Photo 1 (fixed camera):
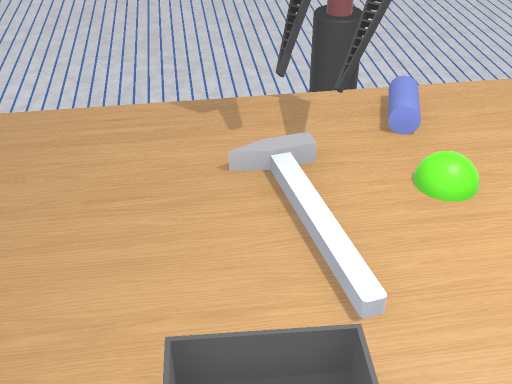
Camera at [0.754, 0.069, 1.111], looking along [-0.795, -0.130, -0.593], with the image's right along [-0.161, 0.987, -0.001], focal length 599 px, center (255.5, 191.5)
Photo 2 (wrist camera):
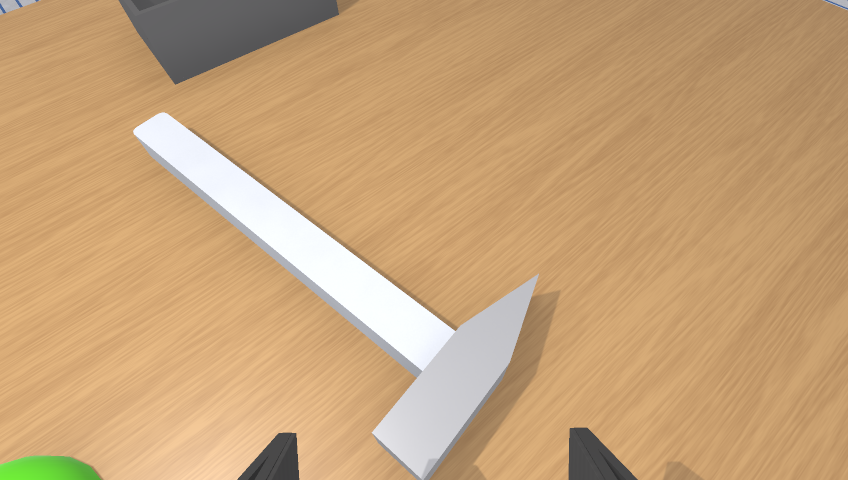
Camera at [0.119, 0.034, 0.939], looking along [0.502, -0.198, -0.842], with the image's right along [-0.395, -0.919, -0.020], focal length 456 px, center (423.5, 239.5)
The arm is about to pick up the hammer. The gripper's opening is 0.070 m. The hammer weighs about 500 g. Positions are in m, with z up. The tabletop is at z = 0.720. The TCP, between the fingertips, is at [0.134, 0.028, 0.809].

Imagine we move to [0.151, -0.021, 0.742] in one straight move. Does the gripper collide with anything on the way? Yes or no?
Yes
